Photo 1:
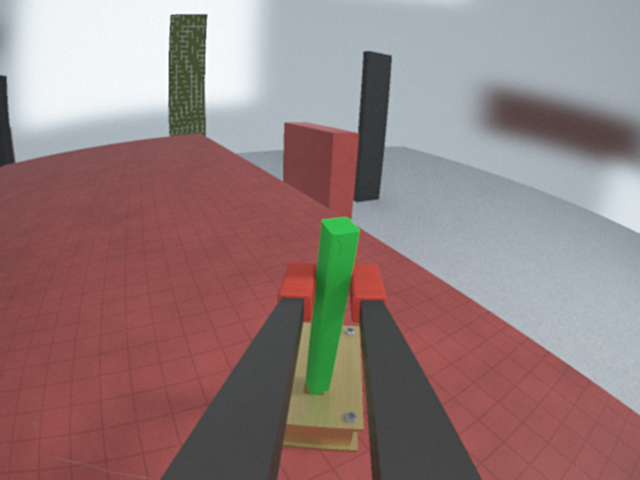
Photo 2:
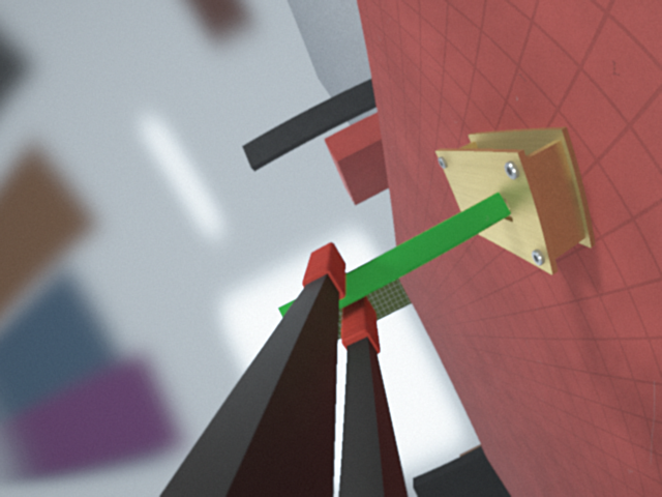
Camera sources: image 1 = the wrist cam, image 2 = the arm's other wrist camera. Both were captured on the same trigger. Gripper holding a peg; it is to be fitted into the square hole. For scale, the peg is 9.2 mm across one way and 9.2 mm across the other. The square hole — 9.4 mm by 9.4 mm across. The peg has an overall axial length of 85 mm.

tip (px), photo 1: x=317, y=385
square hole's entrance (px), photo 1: x=314, y=386
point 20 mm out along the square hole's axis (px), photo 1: x=316, y=357
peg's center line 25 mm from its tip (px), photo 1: x=322, y=352
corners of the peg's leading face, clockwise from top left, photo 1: x=304, y=380, x=322, y=375, x=330, y=390, x=311, y=395
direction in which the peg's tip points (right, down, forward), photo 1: [-0.09, 0.85, 0.53]
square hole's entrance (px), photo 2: x=503, y=208
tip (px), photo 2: x=499, y=206
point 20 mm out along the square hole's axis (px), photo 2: x=458, y=234
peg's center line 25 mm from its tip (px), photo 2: x=445, y=237
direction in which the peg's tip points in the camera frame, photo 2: [0.89, -0.45, 0.05]
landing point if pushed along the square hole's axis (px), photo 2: x=501, y=205
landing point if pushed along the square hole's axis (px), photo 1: x=317, y=386

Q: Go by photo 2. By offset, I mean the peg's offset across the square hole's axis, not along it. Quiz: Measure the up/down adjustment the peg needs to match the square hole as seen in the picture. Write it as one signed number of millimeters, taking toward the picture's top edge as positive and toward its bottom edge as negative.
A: -1.4 mm

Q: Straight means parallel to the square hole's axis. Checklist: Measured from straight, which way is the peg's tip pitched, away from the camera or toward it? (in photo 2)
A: The tip is pitched 7° away from the camera.

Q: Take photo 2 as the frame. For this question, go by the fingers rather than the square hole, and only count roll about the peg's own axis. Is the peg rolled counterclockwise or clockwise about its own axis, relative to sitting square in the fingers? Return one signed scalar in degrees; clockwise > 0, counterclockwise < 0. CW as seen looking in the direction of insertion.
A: -25

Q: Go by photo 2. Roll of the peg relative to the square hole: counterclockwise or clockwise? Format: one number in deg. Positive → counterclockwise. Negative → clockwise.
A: 26

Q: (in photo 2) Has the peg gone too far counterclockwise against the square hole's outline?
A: Yes

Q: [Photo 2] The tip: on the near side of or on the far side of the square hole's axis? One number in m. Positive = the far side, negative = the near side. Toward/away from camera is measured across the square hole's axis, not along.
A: 0.0000

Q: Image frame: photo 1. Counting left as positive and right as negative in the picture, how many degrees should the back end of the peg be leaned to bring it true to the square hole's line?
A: 2°

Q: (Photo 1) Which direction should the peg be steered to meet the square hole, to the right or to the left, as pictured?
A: It should be steered to the left.

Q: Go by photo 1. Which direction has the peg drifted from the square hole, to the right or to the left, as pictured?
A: It has drifted to the right.
